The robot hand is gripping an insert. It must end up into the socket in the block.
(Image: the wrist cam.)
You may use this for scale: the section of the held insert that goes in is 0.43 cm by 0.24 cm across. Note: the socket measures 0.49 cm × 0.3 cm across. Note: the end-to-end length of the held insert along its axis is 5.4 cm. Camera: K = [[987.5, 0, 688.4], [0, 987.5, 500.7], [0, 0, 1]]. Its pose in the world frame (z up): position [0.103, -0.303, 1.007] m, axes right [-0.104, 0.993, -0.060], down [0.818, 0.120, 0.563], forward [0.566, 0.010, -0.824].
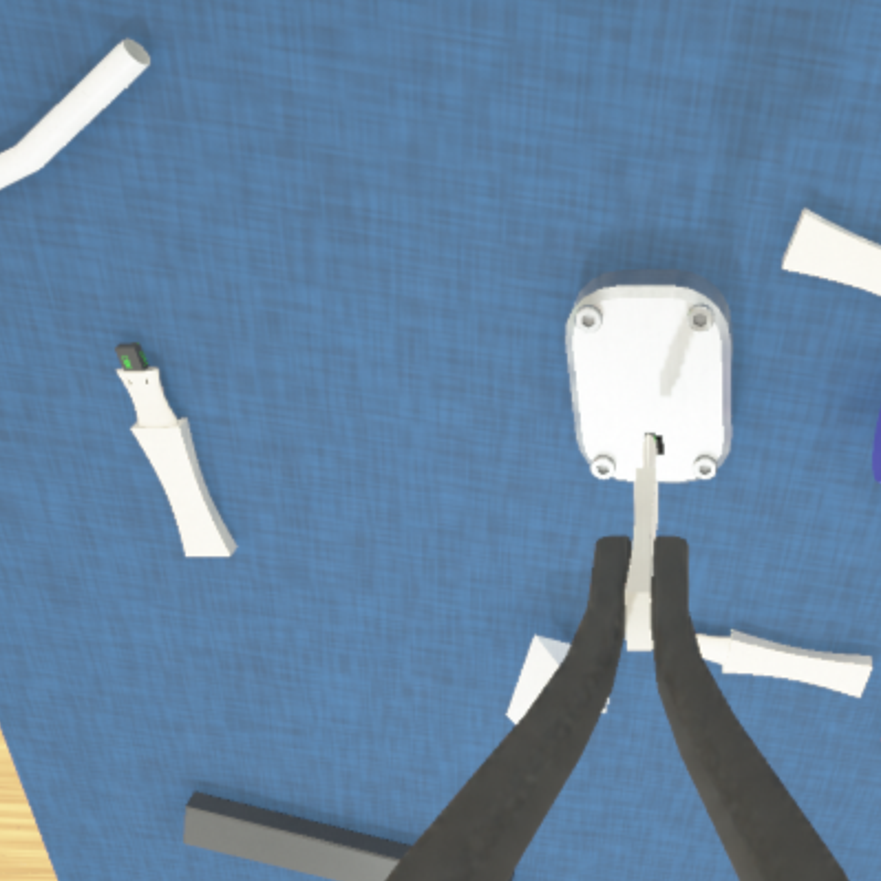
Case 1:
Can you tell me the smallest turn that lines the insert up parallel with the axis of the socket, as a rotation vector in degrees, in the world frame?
[3, 1, 0]
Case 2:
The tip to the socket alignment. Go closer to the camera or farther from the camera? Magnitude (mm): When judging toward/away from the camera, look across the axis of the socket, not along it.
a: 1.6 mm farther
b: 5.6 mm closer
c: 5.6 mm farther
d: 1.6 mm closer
c
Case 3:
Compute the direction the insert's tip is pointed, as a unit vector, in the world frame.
[0.02, -0.06, -1.00]
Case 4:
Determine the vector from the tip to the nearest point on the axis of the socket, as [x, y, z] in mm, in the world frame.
[5.7, 1.1, 0.0]
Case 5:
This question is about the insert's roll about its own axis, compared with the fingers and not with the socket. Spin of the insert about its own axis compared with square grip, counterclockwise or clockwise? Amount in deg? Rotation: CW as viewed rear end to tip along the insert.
Unclear from this view: probably between 4 deg clockwise and 25 deg counterclockwise. A closer look or another angle would help.
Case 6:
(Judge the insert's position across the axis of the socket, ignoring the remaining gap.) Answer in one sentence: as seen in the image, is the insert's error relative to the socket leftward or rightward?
Its error is leftward.
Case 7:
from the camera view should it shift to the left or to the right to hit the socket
to the right
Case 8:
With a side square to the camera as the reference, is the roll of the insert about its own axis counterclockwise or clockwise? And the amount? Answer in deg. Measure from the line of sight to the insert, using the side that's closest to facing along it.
Unclear from this view: probably between 1 deg clockwise and 28 deg counterclockwise. I'd look again from closer, or from another side.
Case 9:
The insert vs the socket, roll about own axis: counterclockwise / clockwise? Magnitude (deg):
Unclear from this view: probably between 12 deg clockwise and 17 deg counterclockwise. I'd look again from closer, or from another side.
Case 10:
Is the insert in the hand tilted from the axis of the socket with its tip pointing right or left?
Left
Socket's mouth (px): (656, 445)
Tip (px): (650, 440)
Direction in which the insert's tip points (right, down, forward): [0.00, -0.55, 0.83]
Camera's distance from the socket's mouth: 20.4 cm
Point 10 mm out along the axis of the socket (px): (652, 471)
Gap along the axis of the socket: 7.9 mm
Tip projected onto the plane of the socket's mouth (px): (653, 420)
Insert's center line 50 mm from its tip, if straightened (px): (620, 607)
